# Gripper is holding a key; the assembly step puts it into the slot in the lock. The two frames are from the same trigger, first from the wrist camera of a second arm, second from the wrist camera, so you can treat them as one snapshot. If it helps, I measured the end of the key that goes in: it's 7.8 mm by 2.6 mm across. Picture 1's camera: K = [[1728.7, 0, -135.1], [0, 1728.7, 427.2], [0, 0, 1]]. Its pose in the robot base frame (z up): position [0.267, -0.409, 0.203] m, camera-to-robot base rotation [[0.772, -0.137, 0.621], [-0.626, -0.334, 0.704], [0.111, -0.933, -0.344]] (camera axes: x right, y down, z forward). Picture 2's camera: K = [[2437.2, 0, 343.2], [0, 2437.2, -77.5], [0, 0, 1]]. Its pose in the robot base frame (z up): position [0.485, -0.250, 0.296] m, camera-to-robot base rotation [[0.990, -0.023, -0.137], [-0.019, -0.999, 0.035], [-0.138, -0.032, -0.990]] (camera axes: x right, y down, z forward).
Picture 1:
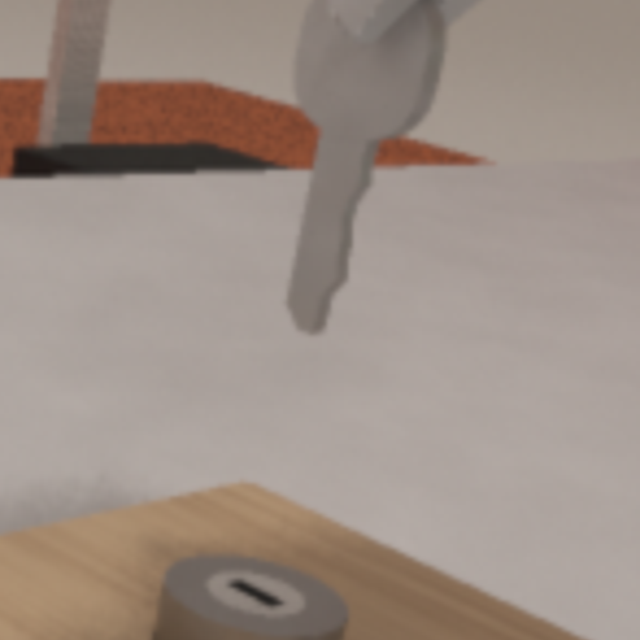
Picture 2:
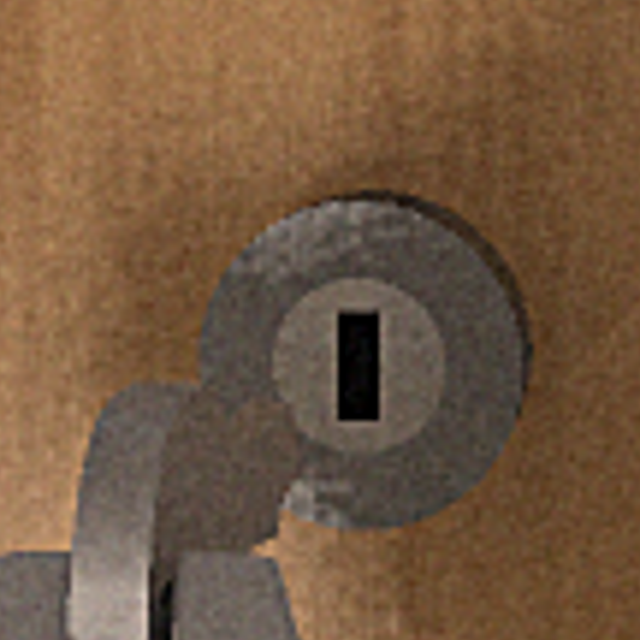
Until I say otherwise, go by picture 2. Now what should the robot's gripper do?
It's lined up and straight, so push it straight in.

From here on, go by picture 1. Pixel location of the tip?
[310, 331]

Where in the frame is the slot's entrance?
[255, 593]

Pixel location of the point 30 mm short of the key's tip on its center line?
[356, 109]

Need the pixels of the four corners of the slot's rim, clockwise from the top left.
[225, 583], [240, 579], [286, 603], [271, 608]

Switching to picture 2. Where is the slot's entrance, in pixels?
[358, 365]

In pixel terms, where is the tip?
[278, 455]

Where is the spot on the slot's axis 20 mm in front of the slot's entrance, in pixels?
[321, 407]

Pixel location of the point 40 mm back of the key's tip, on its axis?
[139, 611]

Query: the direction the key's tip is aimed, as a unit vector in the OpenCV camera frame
[0.14, 0.03, 0.99]

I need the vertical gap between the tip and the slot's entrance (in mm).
39.2 mm

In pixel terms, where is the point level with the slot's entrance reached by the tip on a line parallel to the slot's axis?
[359, 364]

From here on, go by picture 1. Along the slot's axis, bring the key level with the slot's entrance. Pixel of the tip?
[255, 593]

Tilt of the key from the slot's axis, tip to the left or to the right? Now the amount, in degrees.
0 degrees

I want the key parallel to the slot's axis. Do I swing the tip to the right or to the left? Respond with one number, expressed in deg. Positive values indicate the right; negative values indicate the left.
0
